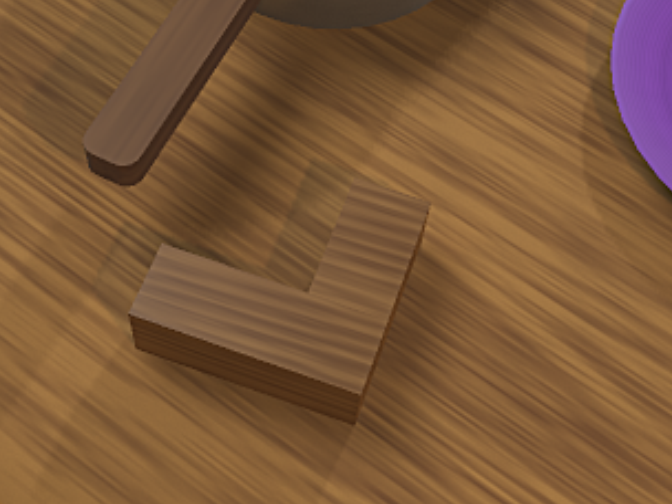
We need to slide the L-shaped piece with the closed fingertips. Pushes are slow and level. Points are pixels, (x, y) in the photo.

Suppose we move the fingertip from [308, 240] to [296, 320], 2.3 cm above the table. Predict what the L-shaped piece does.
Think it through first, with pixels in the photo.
In the photo, it goes mostly down.
The center of mass is at [300, 308]. Projected to the push's height, it's at [300, 298].
The push's line passes through the center of mass.
Pushing down, through the center of mass, slides it with almost no turn.
Answer: It slides along with almost no turn.
